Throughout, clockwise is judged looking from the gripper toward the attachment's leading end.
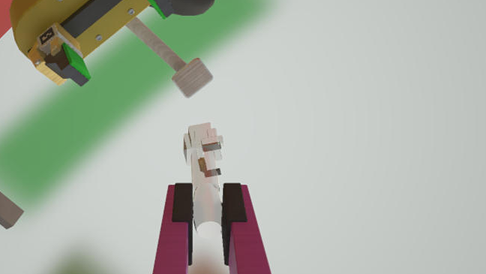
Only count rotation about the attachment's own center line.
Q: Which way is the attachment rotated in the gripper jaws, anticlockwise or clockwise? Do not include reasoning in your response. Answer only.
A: Anticlockwise
